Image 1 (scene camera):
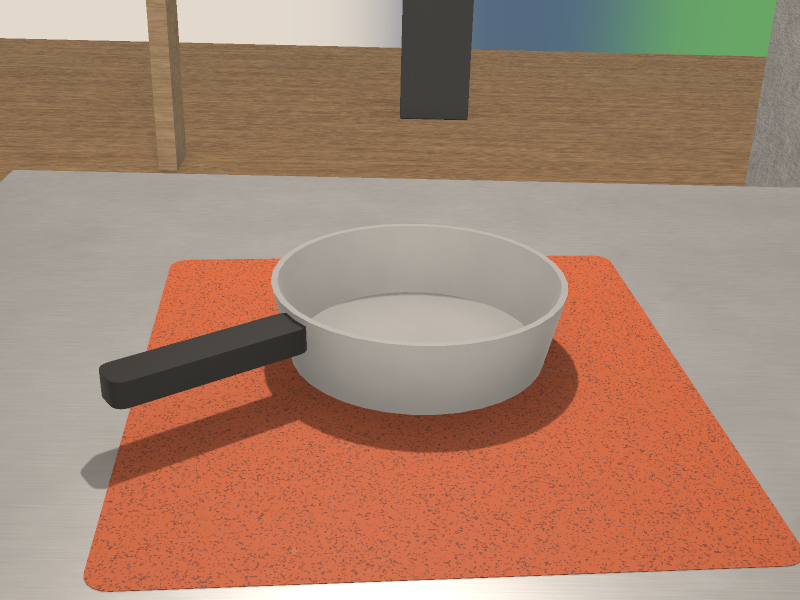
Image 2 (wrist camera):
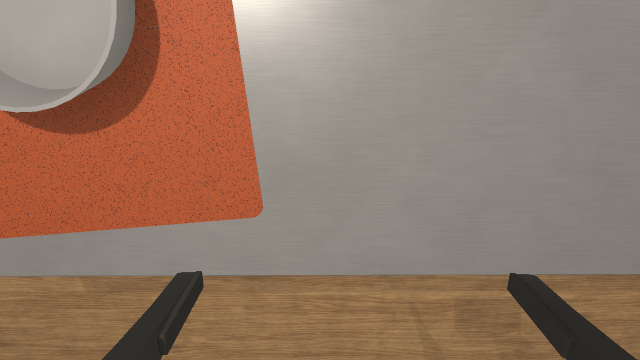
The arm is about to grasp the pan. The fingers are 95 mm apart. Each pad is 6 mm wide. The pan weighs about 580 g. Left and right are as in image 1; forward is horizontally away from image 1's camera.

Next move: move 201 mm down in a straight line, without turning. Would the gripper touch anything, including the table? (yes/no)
no
